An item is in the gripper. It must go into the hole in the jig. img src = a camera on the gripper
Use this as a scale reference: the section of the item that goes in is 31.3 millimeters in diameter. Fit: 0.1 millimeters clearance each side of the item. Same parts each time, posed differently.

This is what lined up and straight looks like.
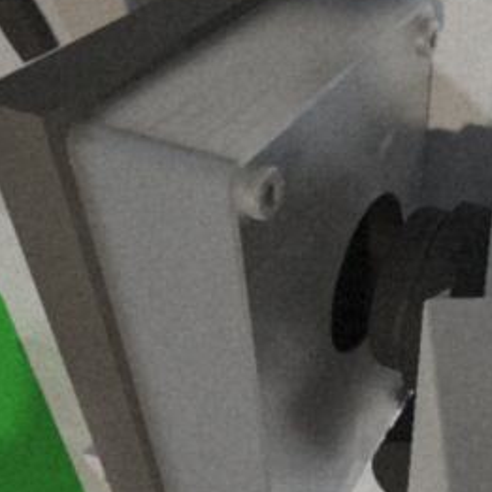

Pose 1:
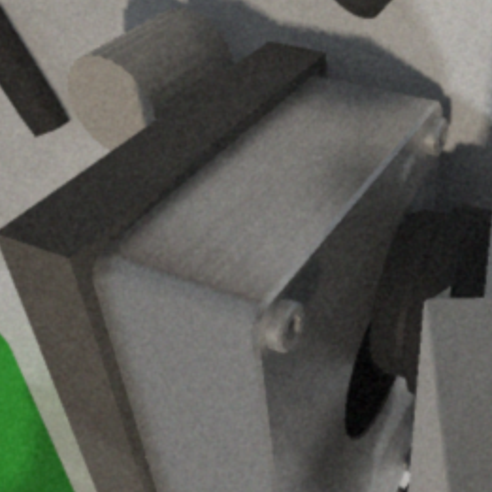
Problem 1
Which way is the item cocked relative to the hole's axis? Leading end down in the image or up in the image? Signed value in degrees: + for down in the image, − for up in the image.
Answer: +2
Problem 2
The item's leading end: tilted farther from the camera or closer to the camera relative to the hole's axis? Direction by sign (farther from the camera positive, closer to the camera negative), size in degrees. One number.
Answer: -1
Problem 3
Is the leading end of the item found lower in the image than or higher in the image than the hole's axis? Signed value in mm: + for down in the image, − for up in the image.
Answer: -14
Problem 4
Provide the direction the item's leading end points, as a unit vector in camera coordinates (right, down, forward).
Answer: [-0.92, -0.25, 0.31]

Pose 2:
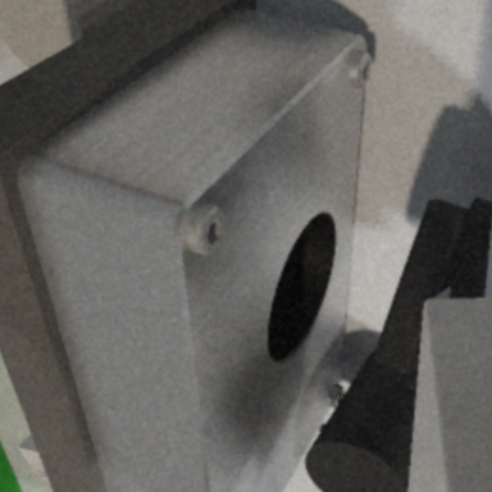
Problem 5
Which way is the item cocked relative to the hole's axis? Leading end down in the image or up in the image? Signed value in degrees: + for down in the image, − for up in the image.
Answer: -1
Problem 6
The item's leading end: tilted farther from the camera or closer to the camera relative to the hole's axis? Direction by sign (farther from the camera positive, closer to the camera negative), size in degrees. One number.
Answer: -12
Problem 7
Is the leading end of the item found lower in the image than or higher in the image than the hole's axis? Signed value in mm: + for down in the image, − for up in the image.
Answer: -8
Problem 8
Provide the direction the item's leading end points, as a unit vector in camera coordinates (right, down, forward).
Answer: [-0.94, -0.33, 0.03]

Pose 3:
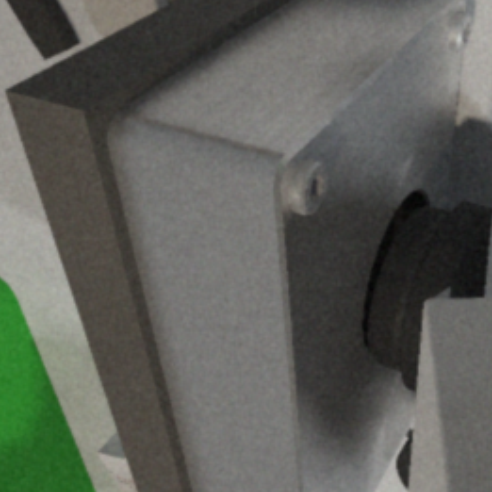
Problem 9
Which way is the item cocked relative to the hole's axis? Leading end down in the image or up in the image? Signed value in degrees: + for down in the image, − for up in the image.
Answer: 0
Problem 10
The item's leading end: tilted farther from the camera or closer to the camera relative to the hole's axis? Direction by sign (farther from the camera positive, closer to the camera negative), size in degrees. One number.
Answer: 0
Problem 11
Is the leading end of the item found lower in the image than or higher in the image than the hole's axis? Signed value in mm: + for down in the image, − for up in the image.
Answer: +2
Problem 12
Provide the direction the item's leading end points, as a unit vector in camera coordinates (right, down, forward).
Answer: [-0.90, -0.29, 0.33]

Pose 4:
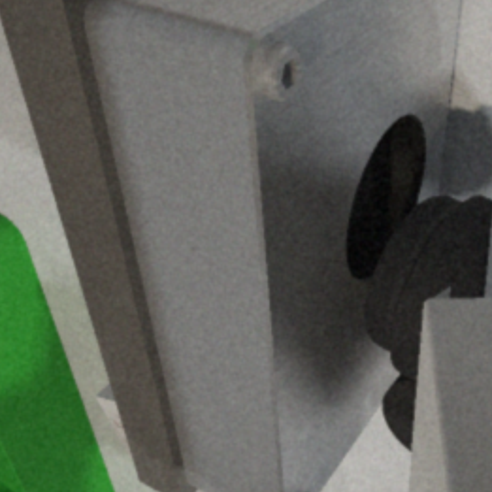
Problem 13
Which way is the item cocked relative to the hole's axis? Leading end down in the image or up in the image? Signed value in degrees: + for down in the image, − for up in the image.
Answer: -5
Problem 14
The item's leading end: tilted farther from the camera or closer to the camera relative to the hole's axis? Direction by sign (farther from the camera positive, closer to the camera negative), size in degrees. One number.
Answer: +3
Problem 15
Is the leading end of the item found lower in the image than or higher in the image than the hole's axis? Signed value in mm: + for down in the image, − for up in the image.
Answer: +11
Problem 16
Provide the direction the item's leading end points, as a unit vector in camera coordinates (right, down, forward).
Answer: [-0.82, -0.42, 0.40]

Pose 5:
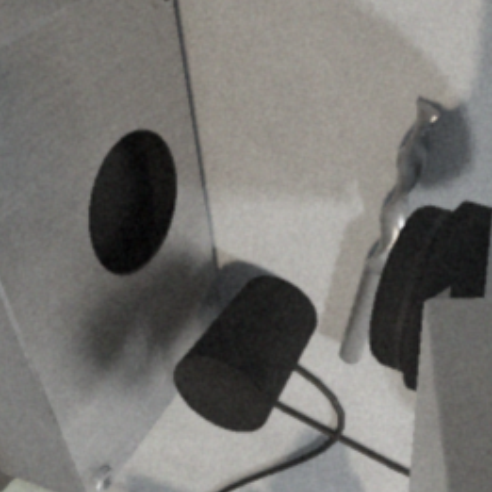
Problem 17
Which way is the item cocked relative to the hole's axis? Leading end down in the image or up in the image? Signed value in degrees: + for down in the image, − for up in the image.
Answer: -4
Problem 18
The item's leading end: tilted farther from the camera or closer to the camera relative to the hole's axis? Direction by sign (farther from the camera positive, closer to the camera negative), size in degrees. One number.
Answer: +2
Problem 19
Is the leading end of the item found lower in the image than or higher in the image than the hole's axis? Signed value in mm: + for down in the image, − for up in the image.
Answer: +3
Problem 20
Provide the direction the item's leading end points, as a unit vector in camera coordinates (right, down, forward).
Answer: [-0.91, -0.30, 0.30]

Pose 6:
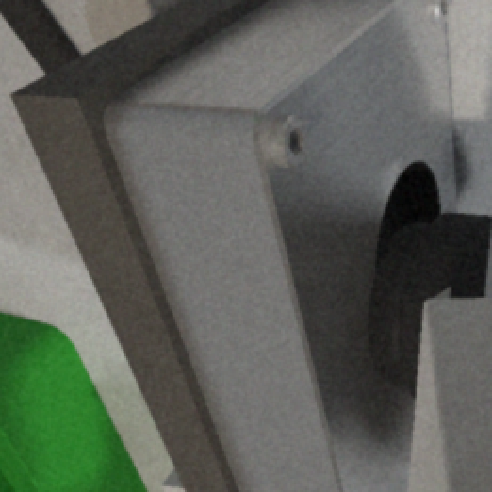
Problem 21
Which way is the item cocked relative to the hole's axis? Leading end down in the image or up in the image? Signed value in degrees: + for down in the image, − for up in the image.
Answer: +2
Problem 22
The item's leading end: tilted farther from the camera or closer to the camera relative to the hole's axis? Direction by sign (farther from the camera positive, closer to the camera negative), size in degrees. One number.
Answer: +1
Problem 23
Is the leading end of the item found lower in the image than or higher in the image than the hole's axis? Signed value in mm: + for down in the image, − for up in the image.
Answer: +11
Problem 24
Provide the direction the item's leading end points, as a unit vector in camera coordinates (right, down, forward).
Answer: [-0.89, -0.12, 0.43]

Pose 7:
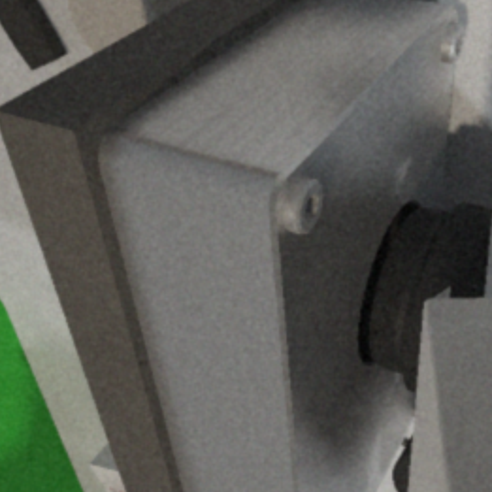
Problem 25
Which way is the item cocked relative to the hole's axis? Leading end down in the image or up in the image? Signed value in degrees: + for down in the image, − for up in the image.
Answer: 0
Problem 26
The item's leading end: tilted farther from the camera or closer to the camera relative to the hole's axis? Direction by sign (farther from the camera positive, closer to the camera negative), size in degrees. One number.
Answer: 0
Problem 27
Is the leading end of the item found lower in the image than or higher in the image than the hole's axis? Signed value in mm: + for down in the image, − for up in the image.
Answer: 0
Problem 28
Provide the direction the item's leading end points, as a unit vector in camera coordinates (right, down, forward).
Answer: [-0.91, -0.27, 0.31]
